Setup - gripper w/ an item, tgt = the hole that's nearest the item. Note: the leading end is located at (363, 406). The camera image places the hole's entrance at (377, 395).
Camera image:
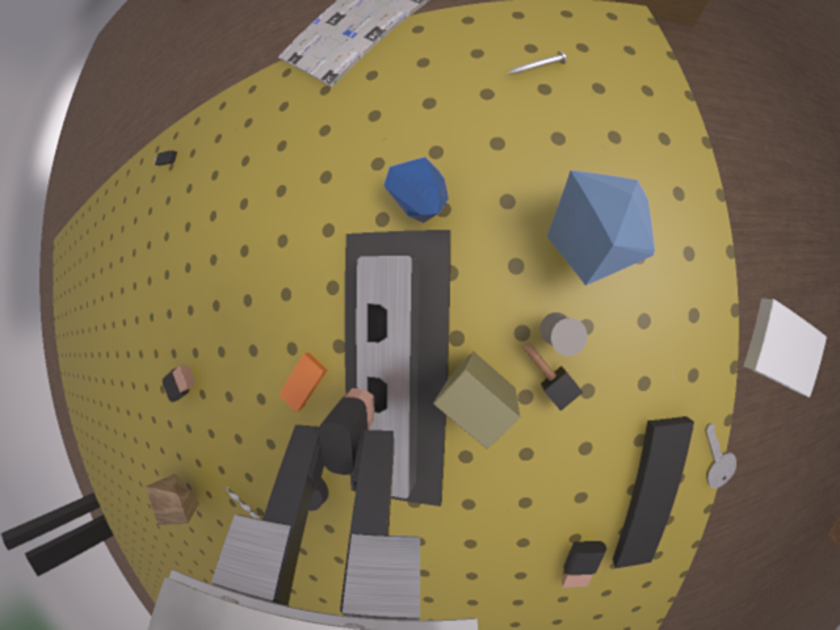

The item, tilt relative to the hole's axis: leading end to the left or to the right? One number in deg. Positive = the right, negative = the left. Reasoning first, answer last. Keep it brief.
Leading end at (363, 406)
30 mm back along its center line: (344, 436)
If it were straight, that would be at (337, 427)
The difference has a component of 6.3 px to the right
At about 2.05 px/mm, that's 6.3 / 2.05 = 3.1 mm
Its tail end leans asin(3.1 / 30) = 6° that way, so its leading end points to the left
=> -6

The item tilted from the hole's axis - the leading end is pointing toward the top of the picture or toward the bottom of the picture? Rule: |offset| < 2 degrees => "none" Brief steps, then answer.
Leading end at (363, 406)
30 mm back along its center line: (344, 436)
If it were straight, that would be at (337, 427)
The difference has a component of 8.4 px toward the bottom of the picture
At about 2.06 px/mm, that's 8.4 / 2.06 = 4.1 mm
Its tail end leans asin(4.1 / 30) = 8° that way, so its leading end points toward the top of the picture
=> up
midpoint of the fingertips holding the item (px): (345, 434)
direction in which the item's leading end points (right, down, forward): [0.13, -0.20, 0.97]
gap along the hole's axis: 17.3 mm
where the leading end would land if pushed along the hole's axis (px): (375, 397)
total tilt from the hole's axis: 10 degrees
